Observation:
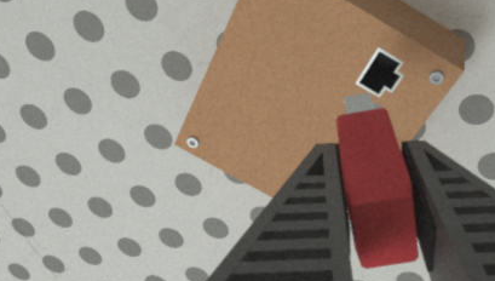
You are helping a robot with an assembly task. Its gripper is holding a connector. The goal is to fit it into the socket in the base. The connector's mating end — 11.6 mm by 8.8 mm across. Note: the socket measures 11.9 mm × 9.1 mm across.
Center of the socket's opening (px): (379, 73)
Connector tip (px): (359, 115)
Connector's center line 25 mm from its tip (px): (369, 160)
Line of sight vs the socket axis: 26°
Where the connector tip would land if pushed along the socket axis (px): (373, 70)
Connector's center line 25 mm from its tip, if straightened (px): (342, 171)
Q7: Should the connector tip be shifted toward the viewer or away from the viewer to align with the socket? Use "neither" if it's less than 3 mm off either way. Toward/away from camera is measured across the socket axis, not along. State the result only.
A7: neither
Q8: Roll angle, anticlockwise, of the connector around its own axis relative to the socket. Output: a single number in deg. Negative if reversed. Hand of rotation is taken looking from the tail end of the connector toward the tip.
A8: 38
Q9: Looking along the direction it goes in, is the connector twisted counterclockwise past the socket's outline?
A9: Yes.
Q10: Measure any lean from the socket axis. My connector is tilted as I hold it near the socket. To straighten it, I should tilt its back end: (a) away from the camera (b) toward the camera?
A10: a
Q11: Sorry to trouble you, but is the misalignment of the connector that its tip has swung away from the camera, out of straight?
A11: Yes
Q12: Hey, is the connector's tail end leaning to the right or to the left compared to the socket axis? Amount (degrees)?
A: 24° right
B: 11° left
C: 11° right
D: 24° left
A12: C
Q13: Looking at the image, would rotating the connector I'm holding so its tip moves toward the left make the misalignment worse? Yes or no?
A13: Yes
